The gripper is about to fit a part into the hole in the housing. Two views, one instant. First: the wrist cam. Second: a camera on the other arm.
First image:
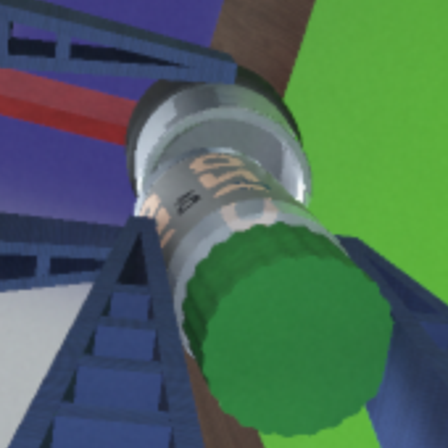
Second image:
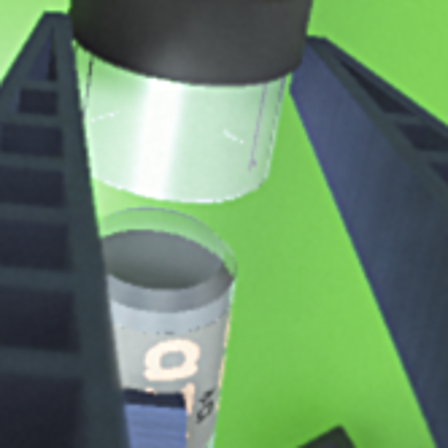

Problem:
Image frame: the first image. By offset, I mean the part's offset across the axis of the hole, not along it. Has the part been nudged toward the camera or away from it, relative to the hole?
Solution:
Toward it
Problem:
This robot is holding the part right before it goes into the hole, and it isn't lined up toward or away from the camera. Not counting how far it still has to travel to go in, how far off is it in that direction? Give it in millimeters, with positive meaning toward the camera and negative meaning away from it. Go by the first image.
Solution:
+1.8 mm
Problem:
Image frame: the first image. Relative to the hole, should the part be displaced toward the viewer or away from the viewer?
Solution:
Away from the viewer
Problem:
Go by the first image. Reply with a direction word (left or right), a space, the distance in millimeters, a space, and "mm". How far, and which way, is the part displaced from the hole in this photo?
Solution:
left 4.2 mm
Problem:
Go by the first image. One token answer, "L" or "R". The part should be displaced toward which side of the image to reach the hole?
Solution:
R
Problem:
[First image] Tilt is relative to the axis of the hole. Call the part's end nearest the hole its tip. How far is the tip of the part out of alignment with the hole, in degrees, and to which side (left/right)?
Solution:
7 degrees, left
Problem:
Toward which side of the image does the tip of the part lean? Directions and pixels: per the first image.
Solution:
Left
